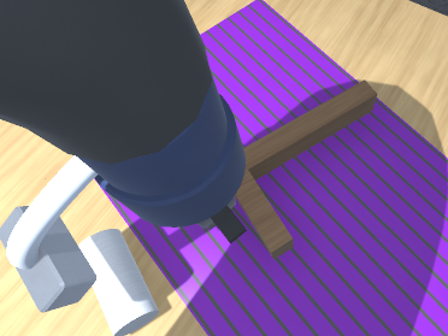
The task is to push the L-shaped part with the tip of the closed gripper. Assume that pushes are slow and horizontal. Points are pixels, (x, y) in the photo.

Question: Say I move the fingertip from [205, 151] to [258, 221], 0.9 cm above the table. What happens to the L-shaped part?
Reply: It slides, and turns counterclockwise by about 35° (seen from above).
